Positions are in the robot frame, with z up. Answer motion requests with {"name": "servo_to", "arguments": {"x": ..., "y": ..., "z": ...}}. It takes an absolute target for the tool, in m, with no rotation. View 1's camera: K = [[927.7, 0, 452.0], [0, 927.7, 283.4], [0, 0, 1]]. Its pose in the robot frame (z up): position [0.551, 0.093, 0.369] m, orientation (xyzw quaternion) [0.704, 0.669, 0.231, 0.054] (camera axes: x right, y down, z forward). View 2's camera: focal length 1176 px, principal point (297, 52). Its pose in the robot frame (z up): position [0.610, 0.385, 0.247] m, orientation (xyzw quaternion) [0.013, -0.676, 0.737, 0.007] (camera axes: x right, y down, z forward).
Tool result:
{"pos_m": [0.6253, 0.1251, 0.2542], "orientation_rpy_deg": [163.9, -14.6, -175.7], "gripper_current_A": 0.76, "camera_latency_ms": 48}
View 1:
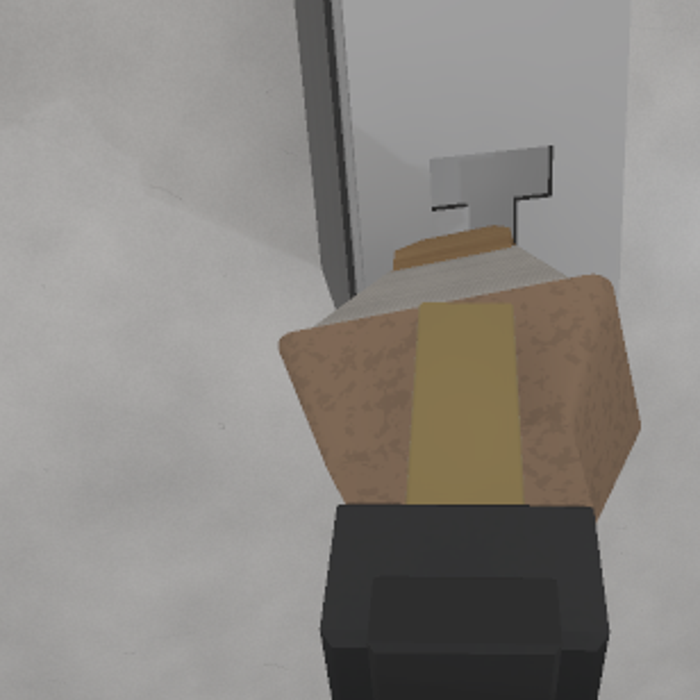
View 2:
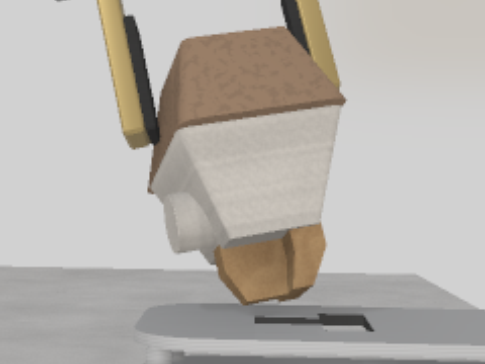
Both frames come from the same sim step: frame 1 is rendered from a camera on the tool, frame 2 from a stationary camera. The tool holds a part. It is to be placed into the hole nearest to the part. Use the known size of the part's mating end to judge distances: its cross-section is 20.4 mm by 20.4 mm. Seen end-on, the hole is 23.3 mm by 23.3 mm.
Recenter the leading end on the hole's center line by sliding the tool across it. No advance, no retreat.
{"name": "servo_to", "arguments": {"x": 0.6177, "y": 0.1313, "z": 0.2542}}
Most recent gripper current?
0.76 A
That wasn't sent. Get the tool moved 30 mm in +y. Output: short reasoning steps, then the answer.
Now at [0.6253, 0.1251, 0.2542]
Move by [0.0000, 0.0300, 0.0000]
x: 0.6253 + 0.0000 = 0.6253
y: 0.1251 + 0.0300 = 0.1551
z: 0.2542 + 0.0000 = 0.2542
Answer: {"name": "servo_to", "arguments": {"x": 0.6253, "y": 0.1551, "z": 0.2542}}
